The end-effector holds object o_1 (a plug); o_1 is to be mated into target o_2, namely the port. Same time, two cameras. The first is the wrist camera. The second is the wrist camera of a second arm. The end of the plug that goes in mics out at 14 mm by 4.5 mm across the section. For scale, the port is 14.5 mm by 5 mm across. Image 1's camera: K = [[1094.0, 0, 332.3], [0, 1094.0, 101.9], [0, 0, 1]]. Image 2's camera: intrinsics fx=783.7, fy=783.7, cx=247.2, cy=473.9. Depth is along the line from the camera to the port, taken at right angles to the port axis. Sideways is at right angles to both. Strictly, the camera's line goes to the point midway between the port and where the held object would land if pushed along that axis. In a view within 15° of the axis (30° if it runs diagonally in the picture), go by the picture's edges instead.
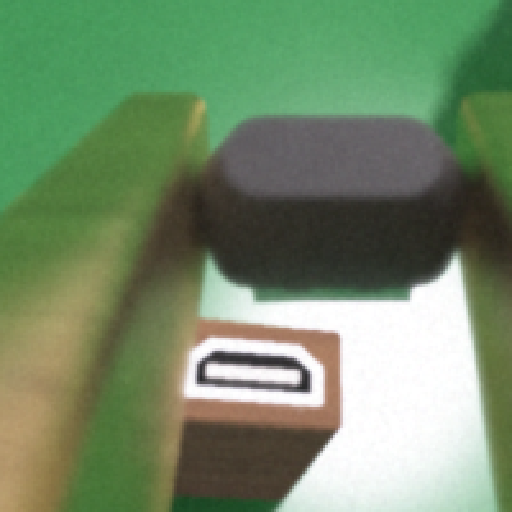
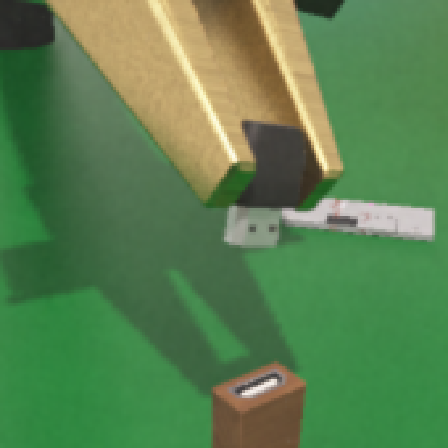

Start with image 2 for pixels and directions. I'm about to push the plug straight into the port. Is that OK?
No. Tilt the plug's top 6.8° to the left and 14.2° toward the viewer, pivoting on its tip. Shift the plug 3.4 mm to the right and 3.8 mm toward the viewer. Then push it straight in.
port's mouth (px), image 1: (254, 371)
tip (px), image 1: (332, 280)
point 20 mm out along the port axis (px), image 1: (290, 303)
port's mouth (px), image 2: (259, 385)
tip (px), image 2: (253, 244)
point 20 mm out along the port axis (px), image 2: (263, 317)
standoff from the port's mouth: 37.0 mm
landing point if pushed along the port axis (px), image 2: (247, 376)
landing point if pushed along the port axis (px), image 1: (254, 413)

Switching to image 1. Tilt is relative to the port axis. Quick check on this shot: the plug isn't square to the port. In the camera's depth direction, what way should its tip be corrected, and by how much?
Toward the camera, 12.3°

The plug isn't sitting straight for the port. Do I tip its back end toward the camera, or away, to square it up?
Away

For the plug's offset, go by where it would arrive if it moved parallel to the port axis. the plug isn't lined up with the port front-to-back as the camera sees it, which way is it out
forward, toward the camera

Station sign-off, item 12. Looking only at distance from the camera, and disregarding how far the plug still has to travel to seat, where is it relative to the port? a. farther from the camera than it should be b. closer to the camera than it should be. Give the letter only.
b
